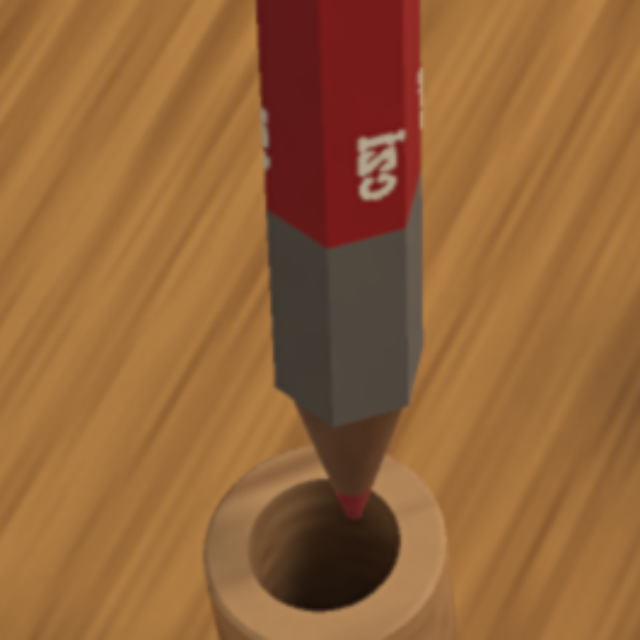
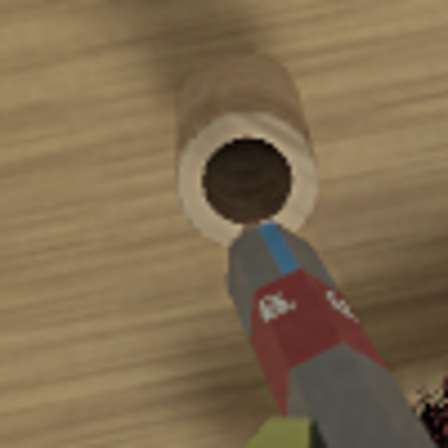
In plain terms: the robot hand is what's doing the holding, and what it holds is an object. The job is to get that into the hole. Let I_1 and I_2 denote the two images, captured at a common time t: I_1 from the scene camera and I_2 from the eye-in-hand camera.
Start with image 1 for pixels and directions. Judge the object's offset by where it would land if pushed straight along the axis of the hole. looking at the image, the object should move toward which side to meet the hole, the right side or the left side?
the left side
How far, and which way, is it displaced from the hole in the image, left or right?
2.5 mm right
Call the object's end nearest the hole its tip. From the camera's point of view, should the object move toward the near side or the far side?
Toward the far side.
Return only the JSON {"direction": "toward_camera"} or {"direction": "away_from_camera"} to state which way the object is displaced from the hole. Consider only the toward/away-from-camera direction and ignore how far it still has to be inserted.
{"direction": "toward_camera"}
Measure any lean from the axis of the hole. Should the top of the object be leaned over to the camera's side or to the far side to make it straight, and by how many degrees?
To the camera's side, 5 degrees.
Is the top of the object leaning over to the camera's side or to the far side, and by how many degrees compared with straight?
To the far side, 5 degrees.
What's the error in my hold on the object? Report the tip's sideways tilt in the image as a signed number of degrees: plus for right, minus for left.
-4°
